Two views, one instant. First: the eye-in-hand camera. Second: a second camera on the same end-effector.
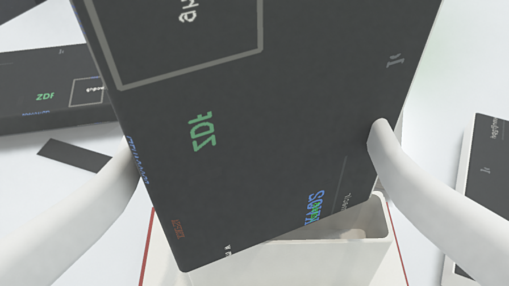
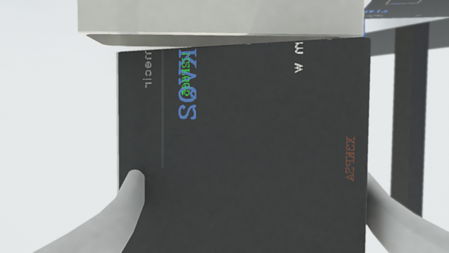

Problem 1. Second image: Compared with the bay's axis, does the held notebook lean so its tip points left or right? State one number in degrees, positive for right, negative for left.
0.0
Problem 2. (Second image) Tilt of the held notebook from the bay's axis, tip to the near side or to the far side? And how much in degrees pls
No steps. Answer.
0.0°
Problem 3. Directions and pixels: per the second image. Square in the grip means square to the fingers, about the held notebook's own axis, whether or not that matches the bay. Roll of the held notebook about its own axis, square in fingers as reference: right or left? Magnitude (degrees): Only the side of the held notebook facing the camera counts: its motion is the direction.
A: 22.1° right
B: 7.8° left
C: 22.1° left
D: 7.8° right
C
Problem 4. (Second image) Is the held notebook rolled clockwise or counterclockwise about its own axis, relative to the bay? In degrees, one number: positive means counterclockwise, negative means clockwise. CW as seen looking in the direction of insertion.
22.1
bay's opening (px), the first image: (283, 217)
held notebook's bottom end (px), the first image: (271, 214)
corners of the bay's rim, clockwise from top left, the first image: (185, 197), (379, 193), (390, 238), (180, 242)
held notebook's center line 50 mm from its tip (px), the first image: (273, 131)
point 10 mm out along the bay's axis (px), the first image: (284, 204)
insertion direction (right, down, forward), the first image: [0.02, 0.64, 0.77]
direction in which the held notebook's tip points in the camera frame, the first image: [0.02, 0.64, 0.77]
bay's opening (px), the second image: (221, 41)
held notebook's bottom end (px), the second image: (236, 49)
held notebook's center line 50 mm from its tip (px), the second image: (234, 203)
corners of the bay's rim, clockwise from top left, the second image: (82, 33), (358, 36), (336, 48), (104, 45)
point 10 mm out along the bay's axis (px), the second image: (221, 73)
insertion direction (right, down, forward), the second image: [0.01, -1.00, -0.05]
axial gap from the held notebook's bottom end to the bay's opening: 3 mm
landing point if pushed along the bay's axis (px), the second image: (236, 41)
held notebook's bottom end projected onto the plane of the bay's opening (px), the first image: (271, 217)
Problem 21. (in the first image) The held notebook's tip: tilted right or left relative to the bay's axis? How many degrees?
0.0°
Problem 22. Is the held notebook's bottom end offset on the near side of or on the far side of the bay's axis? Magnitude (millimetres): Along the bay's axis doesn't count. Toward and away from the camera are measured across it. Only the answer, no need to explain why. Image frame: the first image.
near side, 1 mm
